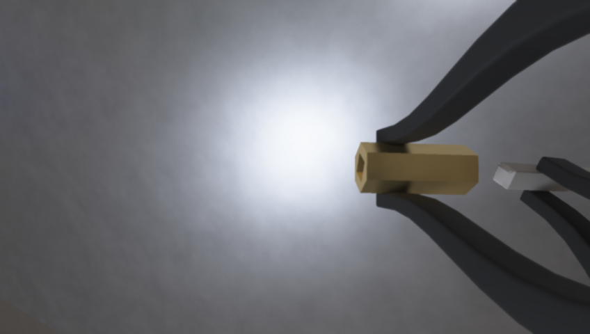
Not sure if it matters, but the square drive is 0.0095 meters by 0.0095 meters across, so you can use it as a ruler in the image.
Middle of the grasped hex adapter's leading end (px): [465, 169]
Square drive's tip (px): [500, 175]
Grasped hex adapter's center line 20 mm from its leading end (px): [422, 168]
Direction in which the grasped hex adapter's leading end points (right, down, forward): [1.00, 0.02, 0.07]
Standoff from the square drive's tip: 16.0 mm
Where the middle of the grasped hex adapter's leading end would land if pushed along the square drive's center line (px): [495, 171]
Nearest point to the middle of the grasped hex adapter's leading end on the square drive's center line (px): [470, 173]

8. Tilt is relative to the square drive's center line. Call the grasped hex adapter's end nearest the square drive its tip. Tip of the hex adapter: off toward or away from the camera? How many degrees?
Toward, 8.9°

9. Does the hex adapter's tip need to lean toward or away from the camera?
It needs to lean away from the camera.

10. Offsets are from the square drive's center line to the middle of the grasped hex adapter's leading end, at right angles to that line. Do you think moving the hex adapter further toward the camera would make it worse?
No
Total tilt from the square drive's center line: 9.1°
